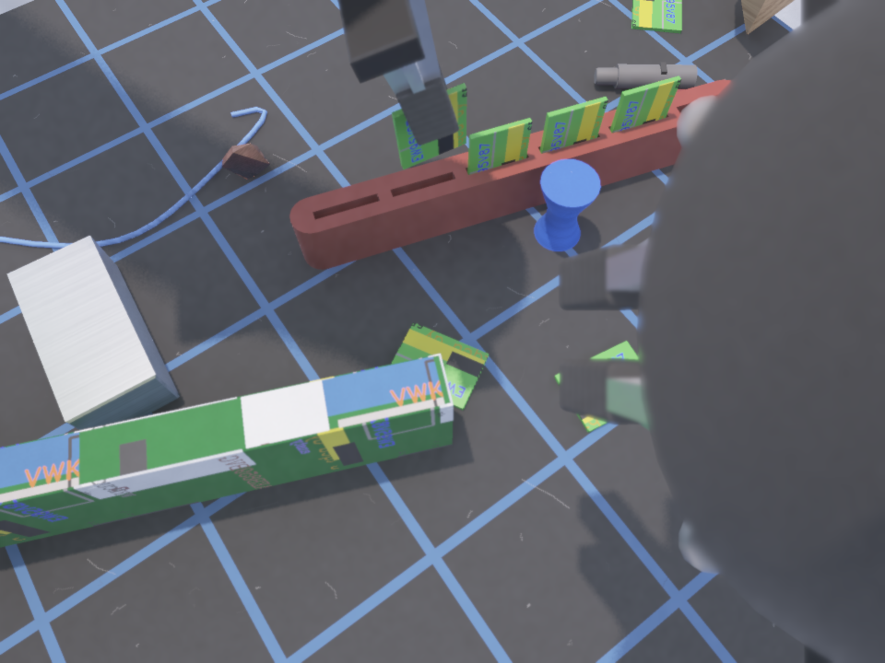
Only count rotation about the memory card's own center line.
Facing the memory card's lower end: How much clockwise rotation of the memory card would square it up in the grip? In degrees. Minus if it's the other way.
-12
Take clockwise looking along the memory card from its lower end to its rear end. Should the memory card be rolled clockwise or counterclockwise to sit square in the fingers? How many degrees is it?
12° counterclockwise
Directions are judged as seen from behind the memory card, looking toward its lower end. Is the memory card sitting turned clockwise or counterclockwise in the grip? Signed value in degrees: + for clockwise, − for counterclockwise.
-12
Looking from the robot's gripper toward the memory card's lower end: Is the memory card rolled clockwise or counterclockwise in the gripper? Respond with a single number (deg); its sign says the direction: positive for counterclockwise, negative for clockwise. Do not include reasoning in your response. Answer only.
+12
